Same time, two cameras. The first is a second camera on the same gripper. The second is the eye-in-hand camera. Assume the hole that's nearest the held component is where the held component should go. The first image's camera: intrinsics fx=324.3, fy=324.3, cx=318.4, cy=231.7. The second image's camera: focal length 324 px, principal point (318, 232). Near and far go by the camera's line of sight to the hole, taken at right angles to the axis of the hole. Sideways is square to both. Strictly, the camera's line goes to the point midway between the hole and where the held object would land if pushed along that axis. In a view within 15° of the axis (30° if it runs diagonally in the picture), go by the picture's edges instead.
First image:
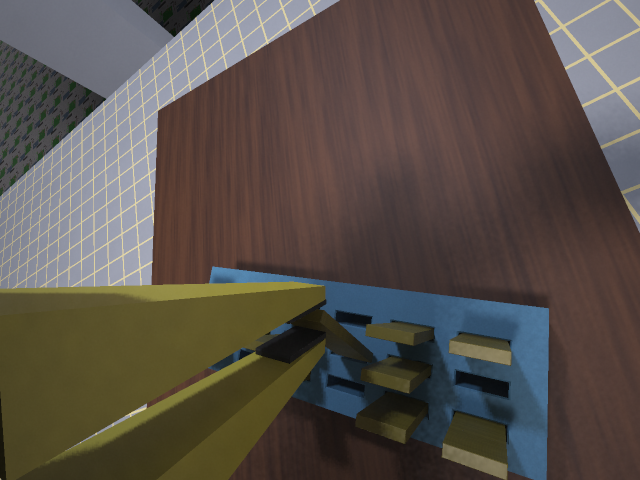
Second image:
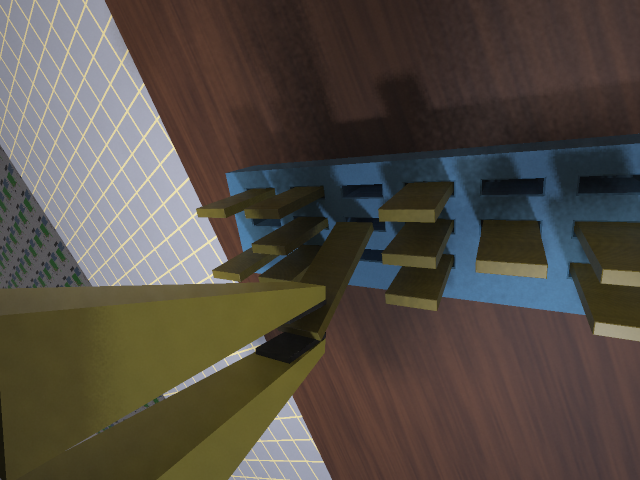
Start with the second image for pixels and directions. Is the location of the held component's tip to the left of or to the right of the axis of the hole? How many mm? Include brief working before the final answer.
Tip at (355, 225), hole at (364, 224)
Gap along the axis ≈ 1.9 mm
Pushed straight in, it lands at (356, 224)
Its miss has a component of 8.0 px to the left
Scale that way ≈ 1.87 px/mm
Offset = 8.0 / 1.87 = 4.3 mm
=> Left, 4.3 mm

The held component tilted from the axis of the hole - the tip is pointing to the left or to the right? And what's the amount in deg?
Left, 3°

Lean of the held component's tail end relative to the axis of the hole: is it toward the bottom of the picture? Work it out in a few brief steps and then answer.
Tip at (355, 225)
50 mm back along its center line: (313, 300)
If it were straight, that would be at (304, 267)
The difference has a component of 35.1 px toward the bottom of the picture
At about 2.2 px/mm, that's 35.1 / 2.2 = 16.0 mm
Its tail end leans asin(16.0 / 50) = 19° that way, so its tip points toward the top of the picture
=> Yes

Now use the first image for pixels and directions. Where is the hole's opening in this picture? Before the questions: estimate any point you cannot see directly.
(348, 352)

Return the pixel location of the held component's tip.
(355, 354)

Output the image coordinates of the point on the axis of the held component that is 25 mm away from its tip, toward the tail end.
(337, 341)

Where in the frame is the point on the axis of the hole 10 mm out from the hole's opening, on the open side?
(340, 354)

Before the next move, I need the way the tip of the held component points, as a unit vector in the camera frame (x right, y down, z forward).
[0.40, 0.52, 0.75]

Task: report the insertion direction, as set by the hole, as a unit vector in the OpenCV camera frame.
[0.47, 0.22, 0.85]

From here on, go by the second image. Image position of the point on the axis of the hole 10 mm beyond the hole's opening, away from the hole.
(357, 230)

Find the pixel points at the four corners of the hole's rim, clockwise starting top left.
(345, 217), (384, 218), (384, 230), (346, 229)

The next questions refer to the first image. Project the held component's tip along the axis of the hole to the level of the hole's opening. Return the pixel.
(356, 353)

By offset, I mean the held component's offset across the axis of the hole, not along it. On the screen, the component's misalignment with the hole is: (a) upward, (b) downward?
(b) downward
